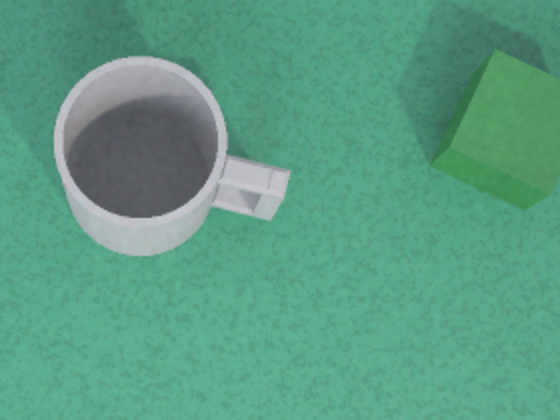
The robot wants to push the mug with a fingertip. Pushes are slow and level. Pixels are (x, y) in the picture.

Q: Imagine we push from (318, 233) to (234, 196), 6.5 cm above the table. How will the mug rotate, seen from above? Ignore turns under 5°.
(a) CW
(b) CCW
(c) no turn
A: c
